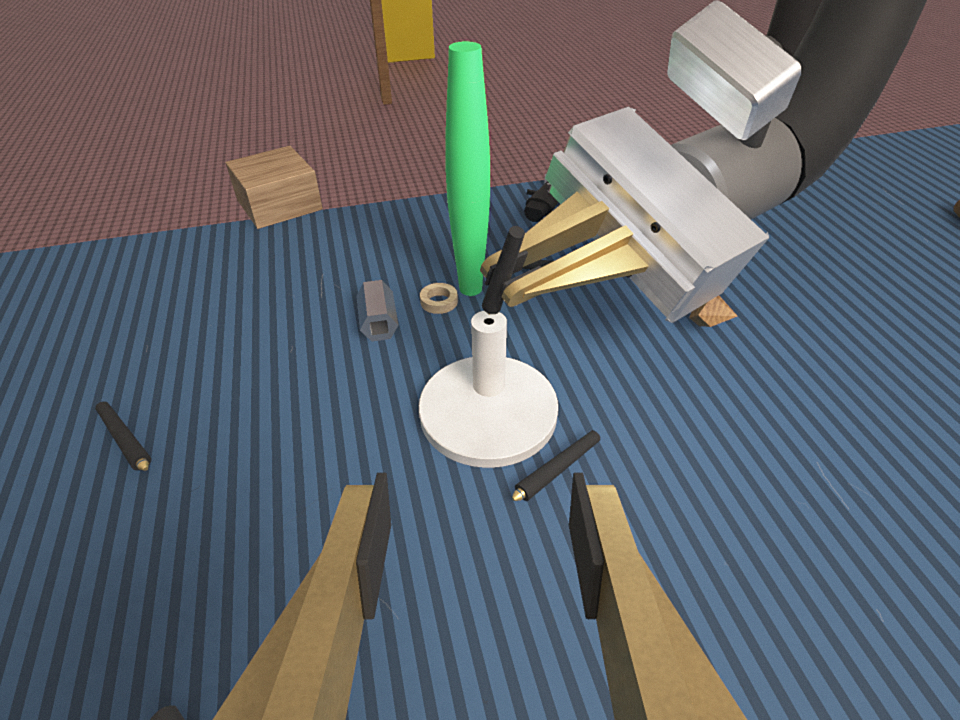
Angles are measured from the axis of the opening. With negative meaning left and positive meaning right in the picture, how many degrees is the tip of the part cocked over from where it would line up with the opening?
-11°

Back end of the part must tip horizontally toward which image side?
Left

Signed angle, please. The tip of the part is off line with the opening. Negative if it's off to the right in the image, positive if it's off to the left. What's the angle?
11°

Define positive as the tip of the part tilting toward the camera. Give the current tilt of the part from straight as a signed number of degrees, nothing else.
-15

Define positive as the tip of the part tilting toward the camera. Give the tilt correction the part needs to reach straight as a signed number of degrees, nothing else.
15
